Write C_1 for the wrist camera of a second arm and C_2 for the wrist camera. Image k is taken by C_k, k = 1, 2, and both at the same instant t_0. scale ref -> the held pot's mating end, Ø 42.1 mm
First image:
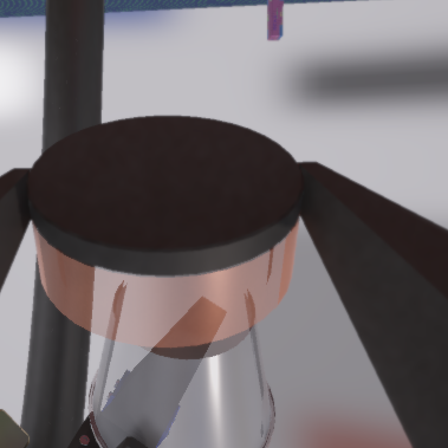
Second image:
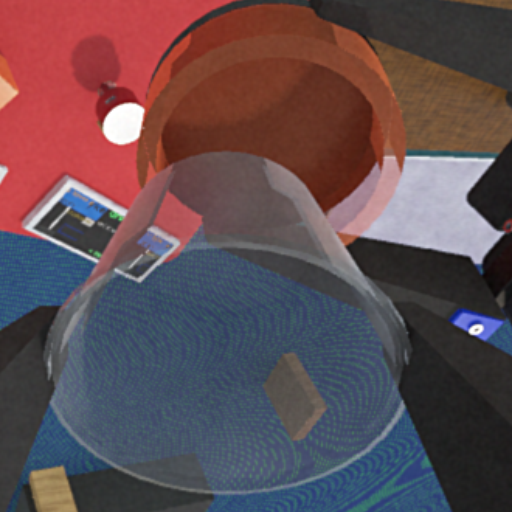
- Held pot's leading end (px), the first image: (183, 303)
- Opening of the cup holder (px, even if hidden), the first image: (163, 251)
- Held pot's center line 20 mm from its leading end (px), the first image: (181, 351)
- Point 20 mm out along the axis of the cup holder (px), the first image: (164, 309)
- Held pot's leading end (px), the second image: (222, 238)
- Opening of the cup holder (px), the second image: (267, 167)
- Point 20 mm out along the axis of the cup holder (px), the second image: (271, 215)
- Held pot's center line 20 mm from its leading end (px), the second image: (223, 298)
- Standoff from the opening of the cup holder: 26 mm
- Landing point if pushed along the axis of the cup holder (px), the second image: (222, 173)
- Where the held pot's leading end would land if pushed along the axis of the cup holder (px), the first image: (183, 230)

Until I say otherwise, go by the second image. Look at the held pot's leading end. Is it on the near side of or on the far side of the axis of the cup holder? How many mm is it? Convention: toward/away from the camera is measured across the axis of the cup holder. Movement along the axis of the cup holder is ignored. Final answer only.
1 mm to the far side

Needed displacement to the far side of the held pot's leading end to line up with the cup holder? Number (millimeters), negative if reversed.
-1

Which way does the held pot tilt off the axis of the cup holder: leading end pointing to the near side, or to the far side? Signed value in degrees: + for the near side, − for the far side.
-1

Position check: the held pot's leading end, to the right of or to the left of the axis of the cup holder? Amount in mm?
11 mm left

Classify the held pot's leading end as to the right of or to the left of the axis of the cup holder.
Left

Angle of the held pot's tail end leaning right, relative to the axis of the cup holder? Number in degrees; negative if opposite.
0

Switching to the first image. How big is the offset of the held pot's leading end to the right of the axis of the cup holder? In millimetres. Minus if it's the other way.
5

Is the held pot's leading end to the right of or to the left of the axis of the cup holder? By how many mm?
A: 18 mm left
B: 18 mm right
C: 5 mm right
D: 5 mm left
C
